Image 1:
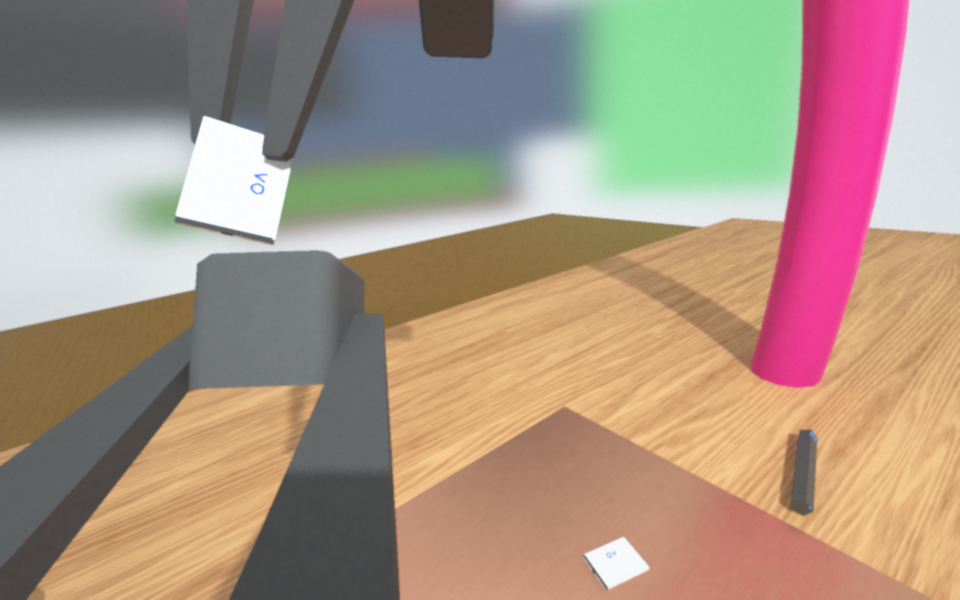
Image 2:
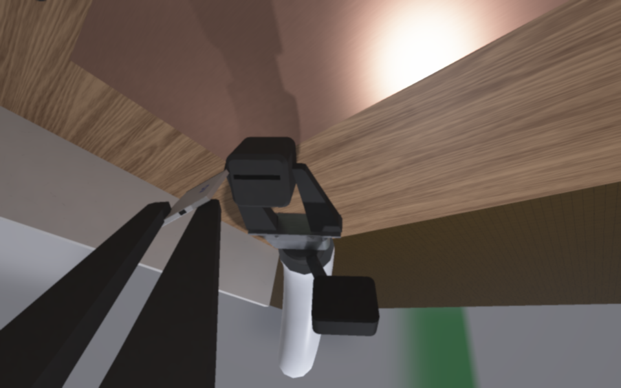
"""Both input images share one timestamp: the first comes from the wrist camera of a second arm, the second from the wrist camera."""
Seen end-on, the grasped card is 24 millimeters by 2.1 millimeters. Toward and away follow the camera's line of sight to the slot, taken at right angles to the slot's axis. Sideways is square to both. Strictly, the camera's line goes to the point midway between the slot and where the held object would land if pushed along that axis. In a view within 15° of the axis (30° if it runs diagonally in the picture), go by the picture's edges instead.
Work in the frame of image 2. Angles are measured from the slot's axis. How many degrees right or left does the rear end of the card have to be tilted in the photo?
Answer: 2° left.

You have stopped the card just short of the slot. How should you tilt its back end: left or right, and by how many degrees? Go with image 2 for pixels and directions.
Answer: Left, 2°

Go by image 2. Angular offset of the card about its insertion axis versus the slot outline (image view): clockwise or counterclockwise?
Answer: counterclockwise

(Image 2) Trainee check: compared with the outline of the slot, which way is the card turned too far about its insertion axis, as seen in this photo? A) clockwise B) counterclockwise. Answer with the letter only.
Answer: B

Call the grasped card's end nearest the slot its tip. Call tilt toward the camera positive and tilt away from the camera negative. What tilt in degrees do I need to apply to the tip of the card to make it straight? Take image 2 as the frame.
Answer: +8°

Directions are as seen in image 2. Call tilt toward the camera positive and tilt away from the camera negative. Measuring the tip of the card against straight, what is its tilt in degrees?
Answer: -8°

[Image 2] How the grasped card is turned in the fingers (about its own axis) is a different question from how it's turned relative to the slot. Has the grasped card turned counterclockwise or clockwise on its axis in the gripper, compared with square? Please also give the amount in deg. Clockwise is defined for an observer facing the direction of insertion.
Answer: counterclockwise, 27°

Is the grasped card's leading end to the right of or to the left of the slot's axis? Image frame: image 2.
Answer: left

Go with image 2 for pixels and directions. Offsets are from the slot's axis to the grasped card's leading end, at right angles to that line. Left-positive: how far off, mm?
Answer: 17.4 mm
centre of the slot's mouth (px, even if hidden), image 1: [296, 268]
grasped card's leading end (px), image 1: [226, 234]
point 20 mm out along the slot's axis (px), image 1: [298, 197]
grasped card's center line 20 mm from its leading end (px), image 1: [242, 169]
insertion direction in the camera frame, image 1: [0.03, 0.99, -0.16]
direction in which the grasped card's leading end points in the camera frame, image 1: [-0.09, 0.97, -0.24]
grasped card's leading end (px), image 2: [208, 181]
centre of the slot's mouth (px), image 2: [256, 177]
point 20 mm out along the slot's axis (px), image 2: [245, 196]
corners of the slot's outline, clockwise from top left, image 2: [233, 174], [280, 175], [280, 180], [233, 179]
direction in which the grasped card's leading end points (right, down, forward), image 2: [-0.03, -0.40, 0.92]
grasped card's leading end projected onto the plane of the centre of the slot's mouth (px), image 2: [217, 172]
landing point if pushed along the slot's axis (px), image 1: [223, 272]
